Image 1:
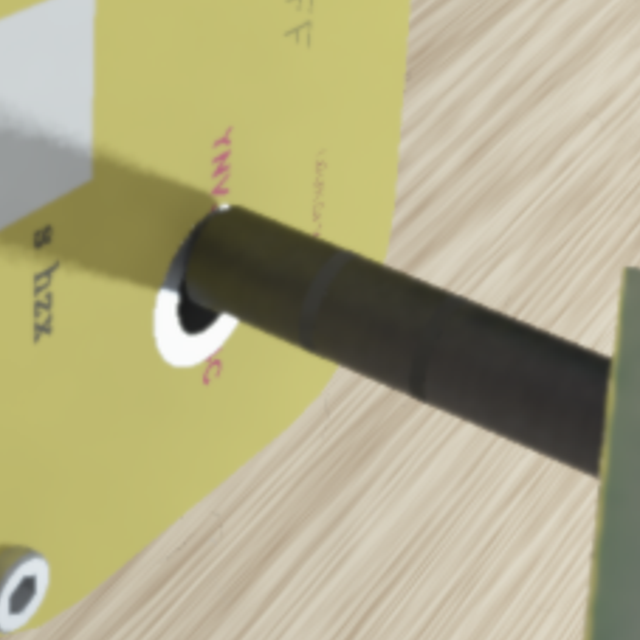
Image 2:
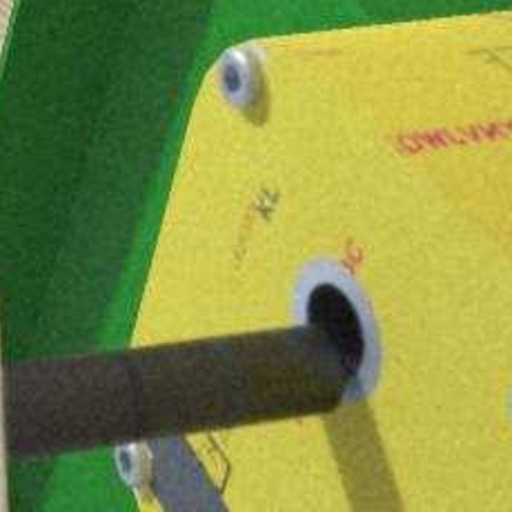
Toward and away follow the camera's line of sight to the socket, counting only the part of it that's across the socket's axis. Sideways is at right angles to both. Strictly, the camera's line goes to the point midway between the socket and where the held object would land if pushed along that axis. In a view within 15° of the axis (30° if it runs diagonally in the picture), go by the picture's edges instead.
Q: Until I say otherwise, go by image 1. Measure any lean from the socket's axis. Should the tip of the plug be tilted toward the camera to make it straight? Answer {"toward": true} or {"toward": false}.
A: {"toward": false}
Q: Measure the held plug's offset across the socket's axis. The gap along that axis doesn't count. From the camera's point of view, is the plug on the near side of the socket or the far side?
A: The near side.
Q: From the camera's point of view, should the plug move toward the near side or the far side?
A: Toward the far side.
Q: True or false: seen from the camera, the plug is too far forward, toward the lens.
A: True
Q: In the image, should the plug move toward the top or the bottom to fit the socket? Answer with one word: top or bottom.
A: bottom
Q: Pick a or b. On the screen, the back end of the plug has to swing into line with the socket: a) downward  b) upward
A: b
